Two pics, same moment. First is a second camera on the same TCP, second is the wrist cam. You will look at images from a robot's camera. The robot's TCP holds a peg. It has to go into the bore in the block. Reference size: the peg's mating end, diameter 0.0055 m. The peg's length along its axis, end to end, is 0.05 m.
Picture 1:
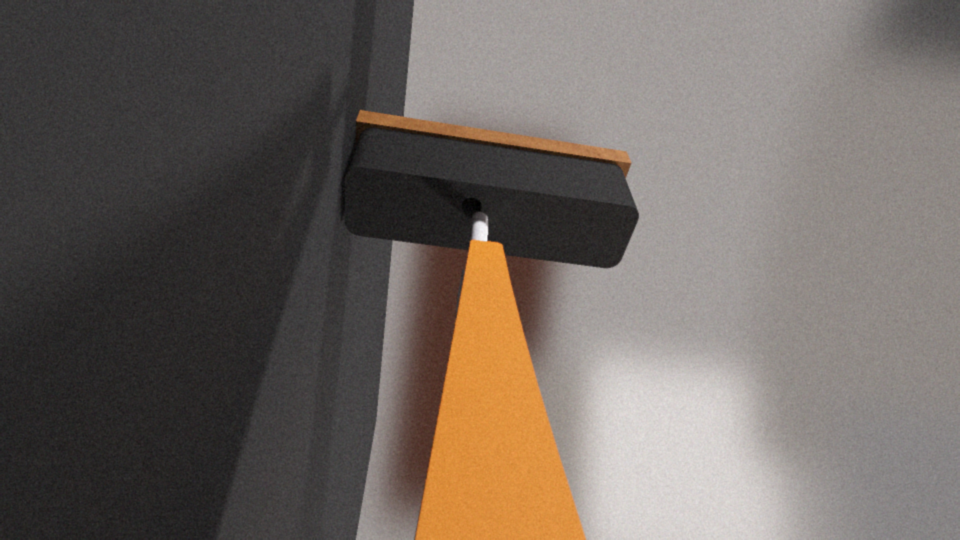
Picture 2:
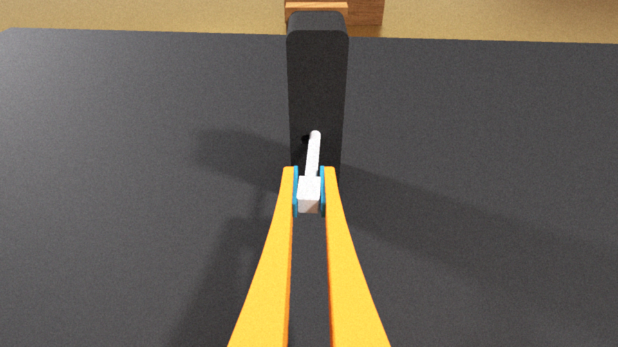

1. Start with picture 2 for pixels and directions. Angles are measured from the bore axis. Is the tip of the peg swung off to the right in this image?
Yes.
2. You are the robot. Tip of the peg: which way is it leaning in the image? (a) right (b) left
a
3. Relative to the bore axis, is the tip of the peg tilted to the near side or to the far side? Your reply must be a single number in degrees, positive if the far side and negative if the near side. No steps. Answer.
-2
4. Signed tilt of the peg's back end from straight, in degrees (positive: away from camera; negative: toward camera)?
+2°
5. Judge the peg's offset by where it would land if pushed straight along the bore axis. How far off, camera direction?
3.6 mm too close to the camera.
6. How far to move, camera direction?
3.6 mm away from the camera.
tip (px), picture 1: (479, 219)
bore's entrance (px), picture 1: (471, 206)
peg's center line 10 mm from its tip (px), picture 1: (478, 234)
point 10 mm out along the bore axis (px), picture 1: (470, 223)
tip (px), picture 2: (315, 134)
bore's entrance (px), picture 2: (306, 140)
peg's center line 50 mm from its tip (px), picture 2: (307, 205)
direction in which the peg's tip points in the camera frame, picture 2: [0.07, -0.67, 0.74]
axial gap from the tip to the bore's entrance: 0.4 mm
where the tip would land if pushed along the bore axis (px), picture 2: (315, 134)
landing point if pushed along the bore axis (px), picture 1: (479, 218)
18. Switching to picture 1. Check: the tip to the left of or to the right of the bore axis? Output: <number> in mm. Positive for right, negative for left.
2.9
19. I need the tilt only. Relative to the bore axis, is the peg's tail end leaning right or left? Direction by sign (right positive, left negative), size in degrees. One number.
-2
